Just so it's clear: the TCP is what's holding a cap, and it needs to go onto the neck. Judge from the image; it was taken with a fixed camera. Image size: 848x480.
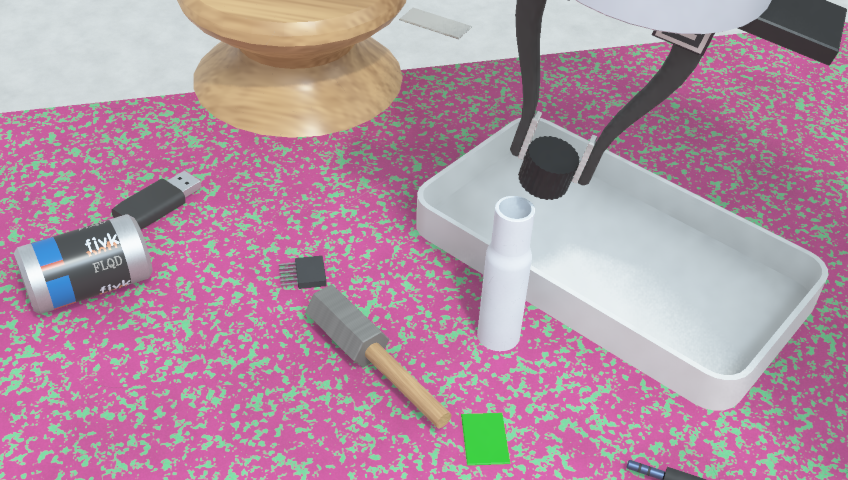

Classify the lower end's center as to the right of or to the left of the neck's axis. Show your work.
Lower end at [543, 180], neck at [515, 208]
Gap along the axis ≈ 7.9 mm
Pushed straight on, it lands at [540, 196]
Its miss has a component of 23.7 px to the right
Scale that way ≈ 2.66 px/mm
Offset = 23.7 / 2.66 = 8.9 mm
Answer: right

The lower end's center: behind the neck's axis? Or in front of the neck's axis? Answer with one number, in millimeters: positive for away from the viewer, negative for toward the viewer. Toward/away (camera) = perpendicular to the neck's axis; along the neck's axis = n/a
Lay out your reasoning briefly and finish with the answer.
Lower end at [543, 180], neck at [515, 208]
Gap along the axis ≈ 7.9 mm
Pushed straight on, it lands at [540, 196]
Its miss has a component of 14.6 px away from the viewer
Scale that way ≈ 1.69 px/mm
Offset = 14.6 / 1.69 = 8.6 mm
Answer: 8.6

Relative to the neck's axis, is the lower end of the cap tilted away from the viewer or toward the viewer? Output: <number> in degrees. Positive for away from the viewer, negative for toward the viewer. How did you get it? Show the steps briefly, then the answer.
If it were straight, the cap would be seen about 52° from end-on
It's seen about 47° from end-on
Its rear end leans 52 - 47 = 5° toward the viewer, so its lower end points away from the viewer
Answer: 5

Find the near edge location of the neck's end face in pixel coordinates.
[513, 220]

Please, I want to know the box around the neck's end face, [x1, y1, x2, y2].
[495, 195, 535, 221]

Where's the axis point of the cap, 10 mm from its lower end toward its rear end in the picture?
[550, 162]

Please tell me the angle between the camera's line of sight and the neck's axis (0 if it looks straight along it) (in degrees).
50°

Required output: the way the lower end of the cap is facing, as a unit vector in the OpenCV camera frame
[-0.19, 0.63, 0.75]

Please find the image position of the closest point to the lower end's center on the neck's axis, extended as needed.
[517, 191]
